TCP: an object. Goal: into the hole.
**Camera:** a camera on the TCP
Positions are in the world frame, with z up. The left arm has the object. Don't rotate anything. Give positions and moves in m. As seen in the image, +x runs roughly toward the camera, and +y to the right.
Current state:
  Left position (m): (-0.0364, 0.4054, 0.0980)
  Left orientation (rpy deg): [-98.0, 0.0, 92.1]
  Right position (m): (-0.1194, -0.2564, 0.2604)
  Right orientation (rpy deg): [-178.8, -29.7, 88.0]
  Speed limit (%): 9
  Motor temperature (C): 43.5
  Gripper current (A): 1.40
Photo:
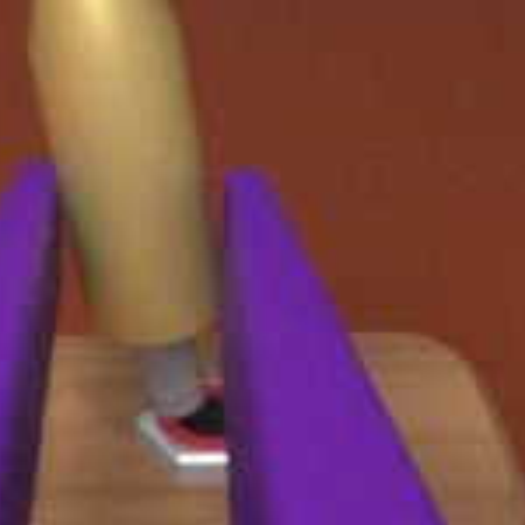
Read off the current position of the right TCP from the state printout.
(-0.1194, -0.2564, 0.2604)

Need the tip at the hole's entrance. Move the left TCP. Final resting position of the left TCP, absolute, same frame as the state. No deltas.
(-0.0376, 0.4084, 0.0960)

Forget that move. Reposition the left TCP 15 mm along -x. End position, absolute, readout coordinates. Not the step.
(-0.0514, 0.4054, 0.0980)
